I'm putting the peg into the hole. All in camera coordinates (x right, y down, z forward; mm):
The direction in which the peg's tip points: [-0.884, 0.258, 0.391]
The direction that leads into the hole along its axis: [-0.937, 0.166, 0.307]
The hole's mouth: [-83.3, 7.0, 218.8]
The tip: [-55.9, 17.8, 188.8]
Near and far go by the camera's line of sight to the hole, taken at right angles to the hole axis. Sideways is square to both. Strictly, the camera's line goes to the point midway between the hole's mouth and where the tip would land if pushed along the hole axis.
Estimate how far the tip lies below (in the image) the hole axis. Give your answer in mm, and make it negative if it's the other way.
15
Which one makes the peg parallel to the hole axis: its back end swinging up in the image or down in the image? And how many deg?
Down, 6°
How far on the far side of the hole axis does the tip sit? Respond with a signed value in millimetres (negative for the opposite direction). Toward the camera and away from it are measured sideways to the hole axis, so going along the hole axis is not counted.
-21
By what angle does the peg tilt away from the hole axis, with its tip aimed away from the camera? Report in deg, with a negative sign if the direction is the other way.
5
